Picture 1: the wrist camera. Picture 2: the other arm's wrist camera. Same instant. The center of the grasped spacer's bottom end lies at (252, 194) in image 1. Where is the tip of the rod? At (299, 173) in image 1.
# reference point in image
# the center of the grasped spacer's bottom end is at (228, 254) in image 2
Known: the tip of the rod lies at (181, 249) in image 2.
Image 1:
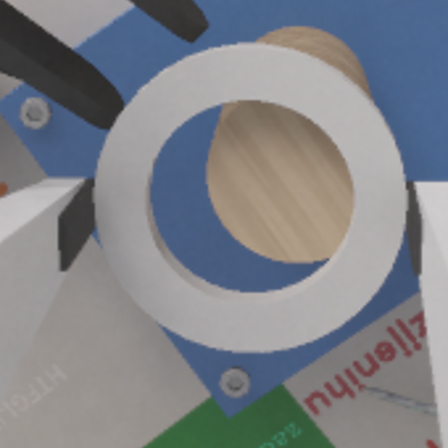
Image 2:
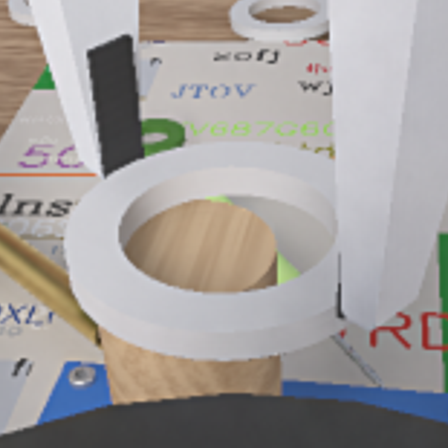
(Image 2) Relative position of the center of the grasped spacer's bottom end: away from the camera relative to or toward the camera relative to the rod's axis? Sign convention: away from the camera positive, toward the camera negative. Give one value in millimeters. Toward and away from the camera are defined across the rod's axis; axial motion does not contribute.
-3.1
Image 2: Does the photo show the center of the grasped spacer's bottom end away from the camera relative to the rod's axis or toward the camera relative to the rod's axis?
Toward
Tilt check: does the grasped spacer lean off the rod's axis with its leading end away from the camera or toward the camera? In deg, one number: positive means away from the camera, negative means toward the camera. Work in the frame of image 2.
1.4
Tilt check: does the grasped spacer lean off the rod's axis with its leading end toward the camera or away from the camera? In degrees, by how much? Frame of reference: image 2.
Away, 1.4 degrees
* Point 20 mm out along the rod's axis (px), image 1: (299, 211)
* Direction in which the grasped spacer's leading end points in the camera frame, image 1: [0.01, -0.16, 0.99]
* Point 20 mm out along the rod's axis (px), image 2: (166, 114)
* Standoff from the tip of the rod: 0.8 mm
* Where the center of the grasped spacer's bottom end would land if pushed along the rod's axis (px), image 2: (229, 259)
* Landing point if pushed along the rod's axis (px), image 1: (252, 193)
